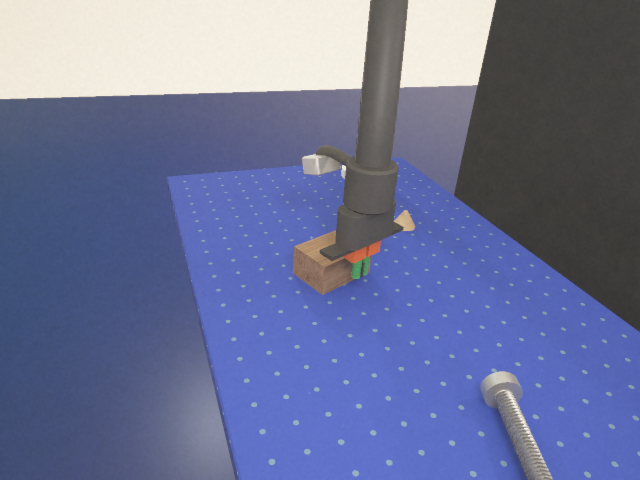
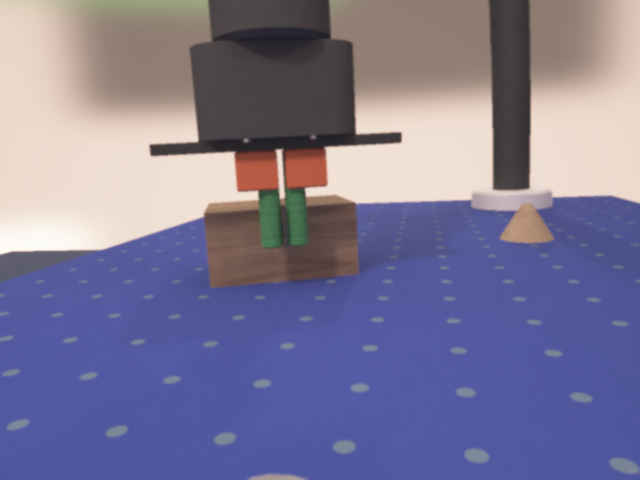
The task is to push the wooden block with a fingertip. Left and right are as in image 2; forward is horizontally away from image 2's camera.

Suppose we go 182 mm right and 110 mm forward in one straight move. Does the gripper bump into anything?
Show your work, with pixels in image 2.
Path of the gripper's tip: [285, 245] to [532, 206]
Height above the table: 26 mm to 26 mm
After 45 mm, a finger hits the wooden block at [348, 233].
Answer: Yes.
